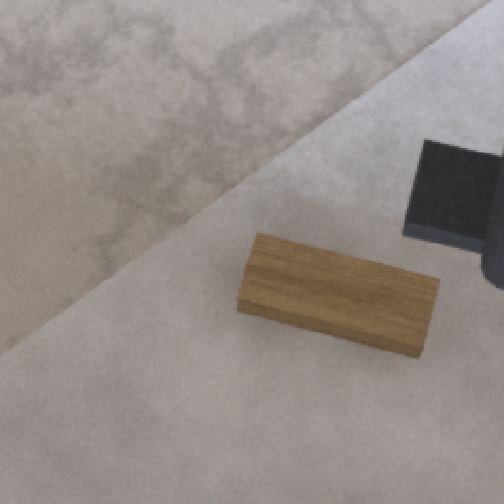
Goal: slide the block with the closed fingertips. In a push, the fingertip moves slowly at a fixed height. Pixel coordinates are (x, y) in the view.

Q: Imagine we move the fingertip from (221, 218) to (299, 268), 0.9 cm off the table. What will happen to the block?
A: It slides along with almost no turn.
